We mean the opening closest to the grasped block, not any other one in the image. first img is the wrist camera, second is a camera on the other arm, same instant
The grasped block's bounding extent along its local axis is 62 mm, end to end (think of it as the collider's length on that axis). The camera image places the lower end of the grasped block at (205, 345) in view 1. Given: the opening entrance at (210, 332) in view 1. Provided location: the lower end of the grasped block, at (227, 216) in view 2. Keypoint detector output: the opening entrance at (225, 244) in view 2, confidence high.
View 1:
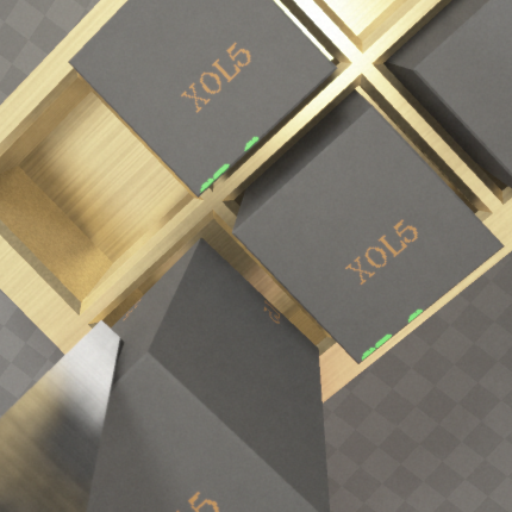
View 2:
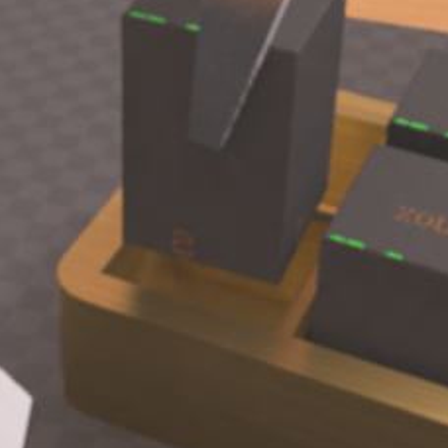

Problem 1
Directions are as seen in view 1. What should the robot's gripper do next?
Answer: Roll the grasped block 3 degrees clockwise, as seen from its rear end. Then push it straight in.
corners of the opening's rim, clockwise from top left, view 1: (98, 324), (212, 220), (327, 339), (208, 438)
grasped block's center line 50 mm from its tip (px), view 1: (168, 468)
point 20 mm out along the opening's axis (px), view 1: (200, 368)
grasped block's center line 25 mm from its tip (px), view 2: (232, 132)
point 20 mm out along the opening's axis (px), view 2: (228, 179)
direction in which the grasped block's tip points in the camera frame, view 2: [-0.03, 0.85, 0.53]
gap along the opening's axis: 8 mm
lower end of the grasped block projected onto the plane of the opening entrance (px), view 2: (226, 243)
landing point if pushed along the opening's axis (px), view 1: (209, 330)

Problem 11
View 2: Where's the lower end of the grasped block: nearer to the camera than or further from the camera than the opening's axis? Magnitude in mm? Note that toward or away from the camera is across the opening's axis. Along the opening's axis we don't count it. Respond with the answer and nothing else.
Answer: 0 mm
